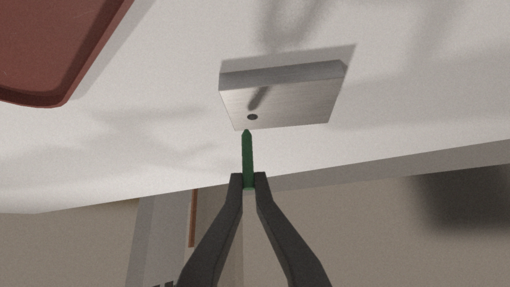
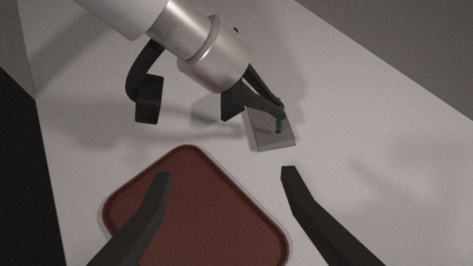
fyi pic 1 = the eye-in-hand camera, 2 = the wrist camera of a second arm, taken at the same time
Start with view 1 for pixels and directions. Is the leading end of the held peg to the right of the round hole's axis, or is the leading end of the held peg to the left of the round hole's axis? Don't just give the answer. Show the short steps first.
Leading end at x=246, y=130, round hole at x=252, y=117
Gap along the axis ≈ 10.8 mm
Pushed straight in, it lands at x=246, y=117
Its miss has a component of 6.3 px to the left
Scale that way ≈ 1.38 px/mm
Offset = 6.3 / 1.38 = 4.6 mm
=> left
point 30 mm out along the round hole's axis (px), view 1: x=253, y=154
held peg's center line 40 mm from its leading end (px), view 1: x=248, y=186
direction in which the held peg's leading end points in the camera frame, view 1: [-0.05, -0.89, 0.45]
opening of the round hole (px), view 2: x=278, y=131
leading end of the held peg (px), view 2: x=278, y=129
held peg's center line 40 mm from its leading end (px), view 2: x=279, y=109
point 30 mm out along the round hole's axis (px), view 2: x=278, y=117
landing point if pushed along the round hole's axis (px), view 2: x=278, y=134
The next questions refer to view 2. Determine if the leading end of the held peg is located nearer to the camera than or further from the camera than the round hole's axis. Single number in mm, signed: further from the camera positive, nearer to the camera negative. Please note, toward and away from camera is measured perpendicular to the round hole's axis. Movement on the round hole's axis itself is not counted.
-4.5
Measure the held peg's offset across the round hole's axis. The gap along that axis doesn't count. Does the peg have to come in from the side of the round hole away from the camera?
No
